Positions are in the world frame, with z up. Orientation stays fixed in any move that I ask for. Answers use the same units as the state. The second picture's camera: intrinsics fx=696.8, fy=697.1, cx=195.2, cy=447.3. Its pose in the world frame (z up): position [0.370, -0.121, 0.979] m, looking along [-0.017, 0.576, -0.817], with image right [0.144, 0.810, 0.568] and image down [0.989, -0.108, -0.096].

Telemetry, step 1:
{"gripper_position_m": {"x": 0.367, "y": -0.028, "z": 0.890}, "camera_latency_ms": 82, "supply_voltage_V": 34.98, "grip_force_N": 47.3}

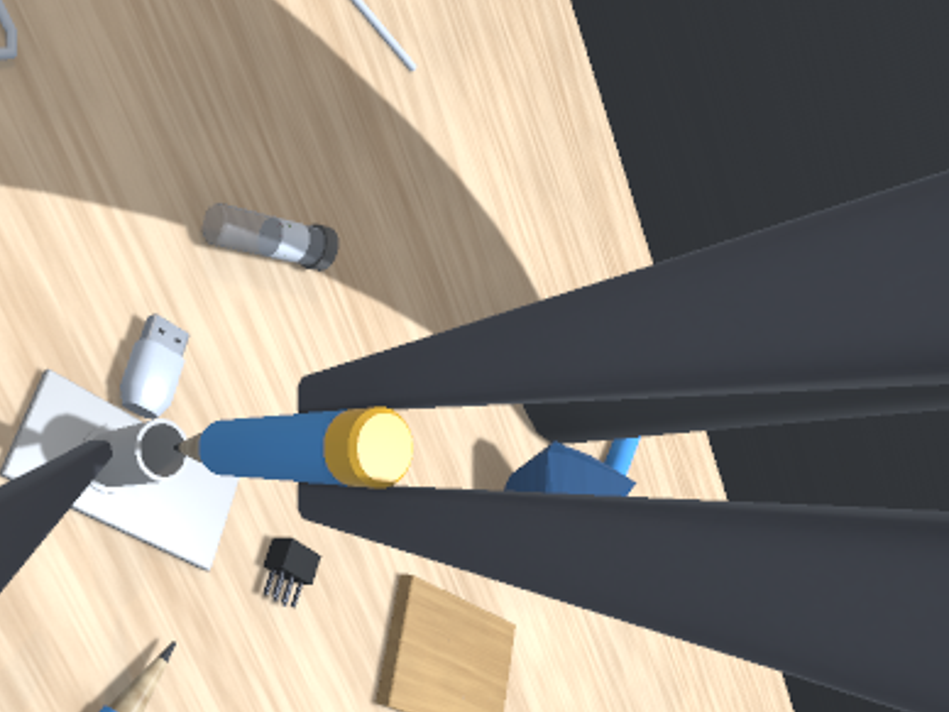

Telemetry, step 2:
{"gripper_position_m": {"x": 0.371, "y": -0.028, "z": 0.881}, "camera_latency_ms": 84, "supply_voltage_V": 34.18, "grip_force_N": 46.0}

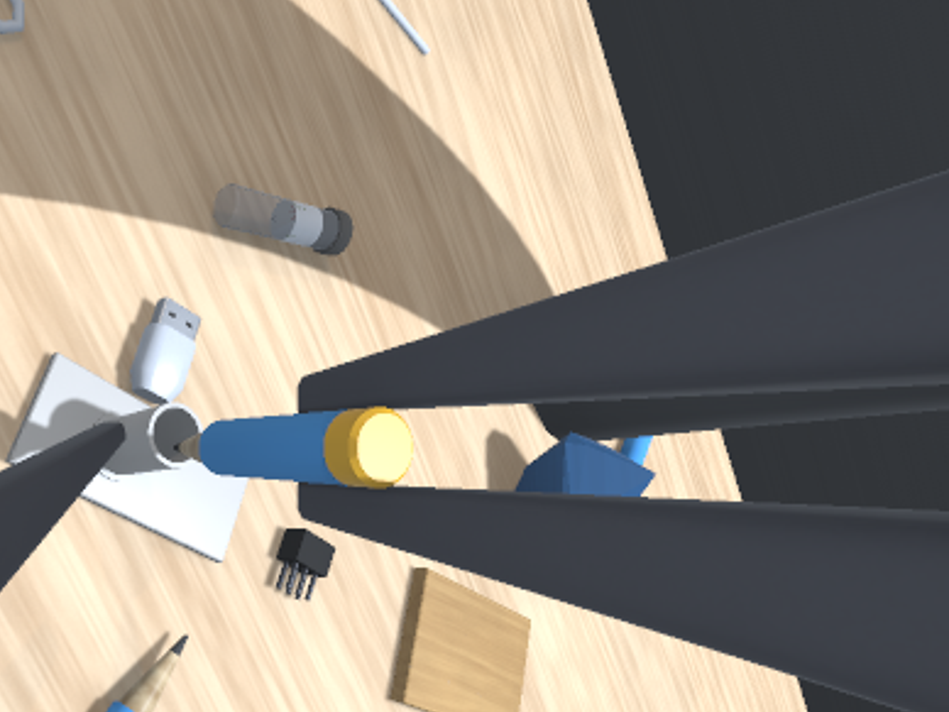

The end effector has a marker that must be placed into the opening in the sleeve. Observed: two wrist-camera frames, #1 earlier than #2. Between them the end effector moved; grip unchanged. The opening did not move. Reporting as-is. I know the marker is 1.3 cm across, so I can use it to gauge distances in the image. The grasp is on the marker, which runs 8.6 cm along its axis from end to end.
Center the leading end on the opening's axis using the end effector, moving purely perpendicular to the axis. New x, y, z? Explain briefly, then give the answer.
Now at {"x": 0.371, "y": -0.028, "z": 0.881}
Move by {"x": -0.003, "y": 0.001, "z": 0.000}
x: 0.371 - 0.003 = 0.368
y: -0.028 + 0.001 = -0.027
z: 0.881 + 0.000 = 0.881
Final answer: {"x": 0.368, "y": -0.027, "z": 0.881}
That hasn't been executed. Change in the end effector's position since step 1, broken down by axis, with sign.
{"x": 0.004, "y": 0.000, "z": -0.009}
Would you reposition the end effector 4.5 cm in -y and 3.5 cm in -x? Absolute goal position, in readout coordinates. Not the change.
{"x": 0.336, "y": -0.073, "z": 0.881}
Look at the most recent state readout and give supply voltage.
34.18 V
